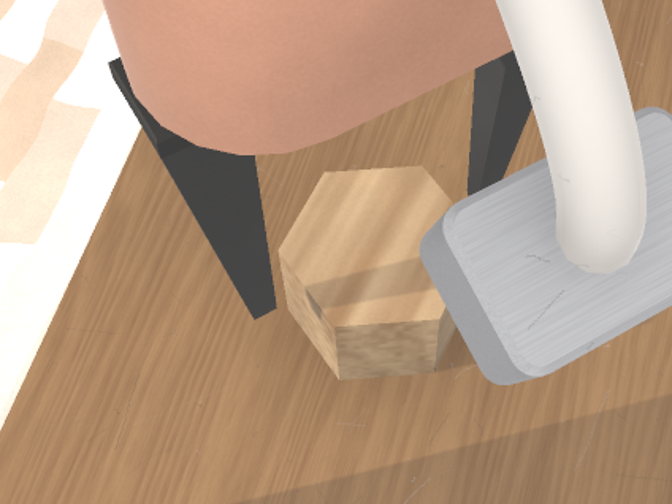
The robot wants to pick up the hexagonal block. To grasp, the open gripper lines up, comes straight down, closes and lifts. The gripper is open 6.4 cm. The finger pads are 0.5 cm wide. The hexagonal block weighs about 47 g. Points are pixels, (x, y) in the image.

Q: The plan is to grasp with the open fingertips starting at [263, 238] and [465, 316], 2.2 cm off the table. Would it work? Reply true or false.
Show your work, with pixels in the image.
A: Way in: clear.
The fingers overlap it by 1.6 cm from their tips.
Width at the pads: 4.8 cm
Once gripped, the pads press on it head-on.
Weight: about 47 g
Center of mass: [380, 274], 0.4 cm horizontally from the middle of where it's gripped
The pads can hold that.
Answer: true
